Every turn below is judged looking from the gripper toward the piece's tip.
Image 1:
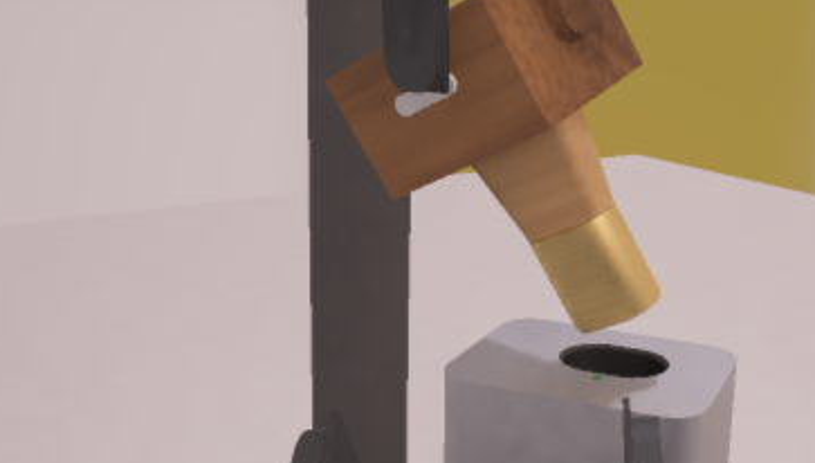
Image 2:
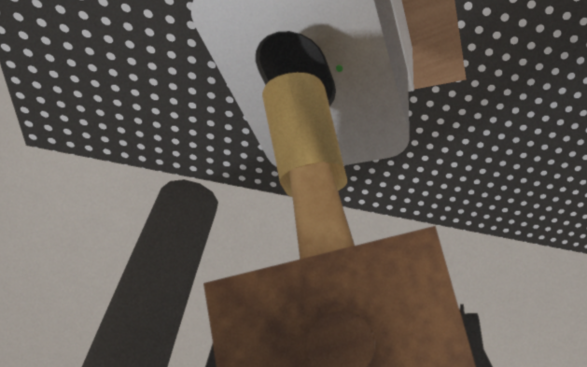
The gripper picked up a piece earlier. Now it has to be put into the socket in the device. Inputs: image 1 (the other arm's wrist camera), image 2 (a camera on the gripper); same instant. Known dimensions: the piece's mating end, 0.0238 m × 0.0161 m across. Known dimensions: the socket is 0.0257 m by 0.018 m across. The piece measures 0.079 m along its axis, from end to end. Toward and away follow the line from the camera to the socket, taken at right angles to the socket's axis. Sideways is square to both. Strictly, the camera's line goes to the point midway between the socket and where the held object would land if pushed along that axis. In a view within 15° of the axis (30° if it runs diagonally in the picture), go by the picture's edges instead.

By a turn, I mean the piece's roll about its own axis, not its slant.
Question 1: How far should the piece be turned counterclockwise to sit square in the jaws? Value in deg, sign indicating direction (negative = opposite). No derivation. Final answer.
3.2

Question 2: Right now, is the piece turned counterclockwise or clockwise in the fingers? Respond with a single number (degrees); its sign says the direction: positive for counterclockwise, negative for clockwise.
-3.2
